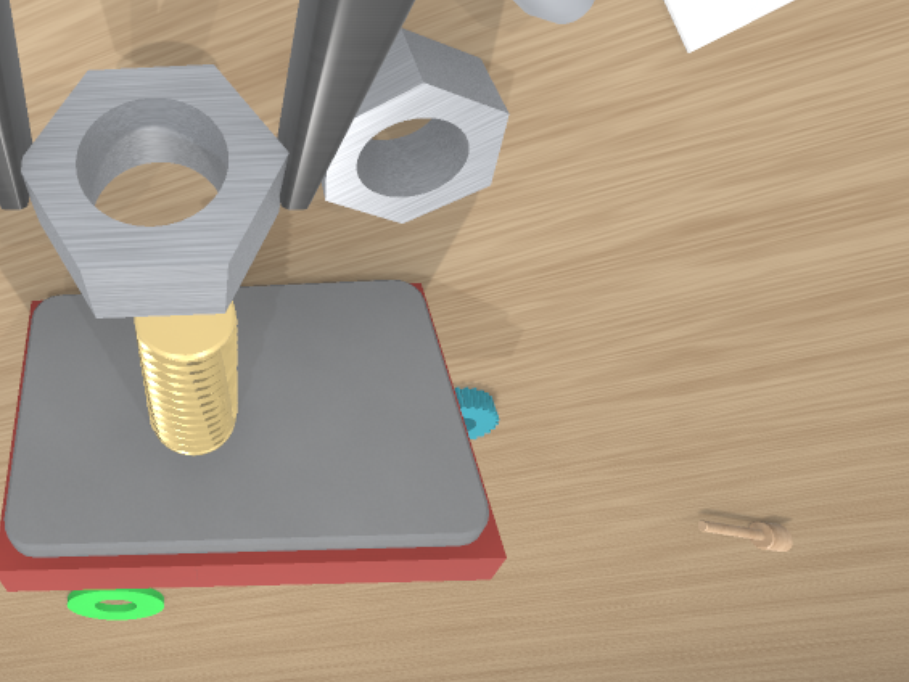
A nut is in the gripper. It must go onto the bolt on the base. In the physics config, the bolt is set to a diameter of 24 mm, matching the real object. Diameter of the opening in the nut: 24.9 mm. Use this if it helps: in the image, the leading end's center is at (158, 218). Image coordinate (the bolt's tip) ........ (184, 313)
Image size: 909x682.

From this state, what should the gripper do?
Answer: Swing the nut's back end 13° away from the viewer, pivoting on its leading end. Shift the nut 3.4 mm to the right and 4.8 mm away from the viewer. Then slide it straight on.
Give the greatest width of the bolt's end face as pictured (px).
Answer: 96 px
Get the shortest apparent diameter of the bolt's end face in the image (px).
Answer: 80 px
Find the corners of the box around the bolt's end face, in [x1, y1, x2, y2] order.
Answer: [137, 274, 232, 354]
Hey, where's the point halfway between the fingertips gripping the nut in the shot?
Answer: (154, 184)
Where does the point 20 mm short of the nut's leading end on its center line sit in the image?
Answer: (152, 160)
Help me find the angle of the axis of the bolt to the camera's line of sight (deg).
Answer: 35°
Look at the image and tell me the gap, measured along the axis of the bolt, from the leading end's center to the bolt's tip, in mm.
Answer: 38.0 mm
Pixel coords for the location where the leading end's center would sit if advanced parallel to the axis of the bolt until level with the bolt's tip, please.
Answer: (171, 332)
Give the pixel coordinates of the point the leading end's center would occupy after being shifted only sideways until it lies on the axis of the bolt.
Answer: (174, 198)
